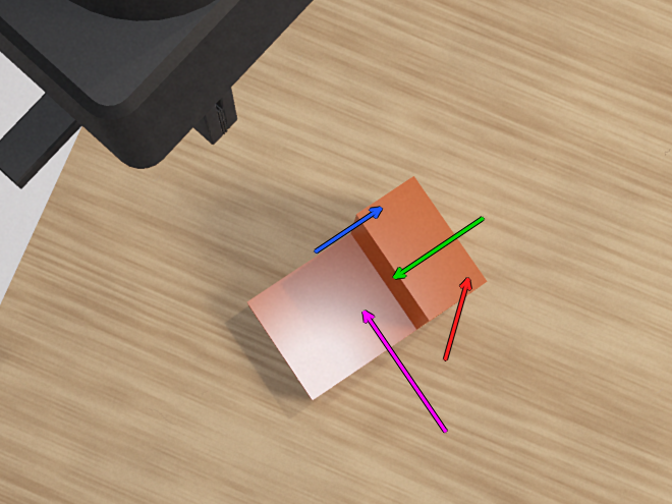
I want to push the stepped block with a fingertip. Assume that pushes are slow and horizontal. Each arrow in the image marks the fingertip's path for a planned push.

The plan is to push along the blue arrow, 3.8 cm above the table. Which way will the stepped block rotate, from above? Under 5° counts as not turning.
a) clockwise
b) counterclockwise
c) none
a
